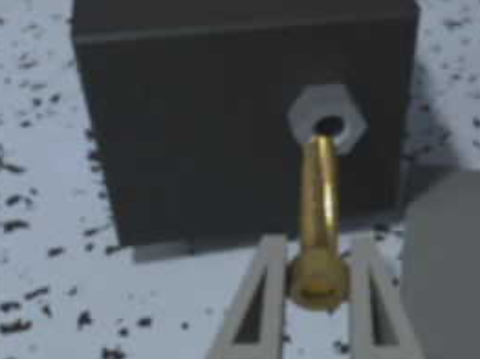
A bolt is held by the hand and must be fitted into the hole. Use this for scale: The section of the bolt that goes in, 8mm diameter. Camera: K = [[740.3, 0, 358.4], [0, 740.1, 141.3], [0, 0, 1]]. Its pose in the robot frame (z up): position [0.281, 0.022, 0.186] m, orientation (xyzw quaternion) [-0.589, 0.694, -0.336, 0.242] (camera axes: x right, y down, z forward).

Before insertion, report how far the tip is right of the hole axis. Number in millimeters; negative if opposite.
-3.7
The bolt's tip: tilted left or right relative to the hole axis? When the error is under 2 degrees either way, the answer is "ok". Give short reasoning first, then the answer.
Tip at (321, 147)
30 mm back along its center line: (318, 236)
If it were straight, that would be at (349, 241)
The difference has a component of 27.8 px left
At about 4.79 px/mm, that's 27.8 / 4.79 = 5.8 mm
Its tail end leans asin(5.8 / 30) = 11° that way, so its tip points right
Final answer: right
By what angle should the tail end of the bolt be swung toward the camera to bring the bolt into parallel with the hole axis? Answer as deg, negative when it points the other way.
-7
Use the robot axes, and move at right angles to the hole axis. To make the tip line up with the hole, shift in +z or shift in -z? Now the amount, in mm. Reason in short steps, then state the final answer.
Move right ≈ 3.7 mm, along [0.05, -0.96, 0.26]
Move away from the camera ≈ 12.6 mm, along [0.01, -0.26, -0.97]
z: 3.7 × 0.26 + 12.6 × -0.97 = -11.3 mm
Final answer: 11.3 mm -z
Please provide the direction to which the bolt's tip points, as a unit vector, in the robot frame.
[0.98, -0.17, -0.07]
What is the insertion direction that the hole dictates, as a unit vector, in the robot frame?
[1.00, 0.05, 0.00]
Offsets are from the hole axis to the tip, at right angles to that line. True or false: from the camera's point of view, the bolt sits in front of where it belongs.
True
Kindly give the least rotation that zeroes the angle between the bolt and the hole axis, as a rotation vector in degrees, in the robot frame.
[0, -4, 13]
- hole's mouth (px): (330, 130)
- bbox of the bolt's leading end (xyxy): [305, 135, 336, 160]
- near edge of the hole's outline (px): (327, 119)
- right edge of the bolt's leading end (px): (336, 144)
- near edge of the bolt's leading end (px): (317, 135)
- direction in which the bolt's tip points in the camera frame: [-0.03, -0.61, 0.79]
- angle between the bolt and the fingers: 0 degrees
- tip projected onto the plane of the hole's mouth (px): (306, 100)
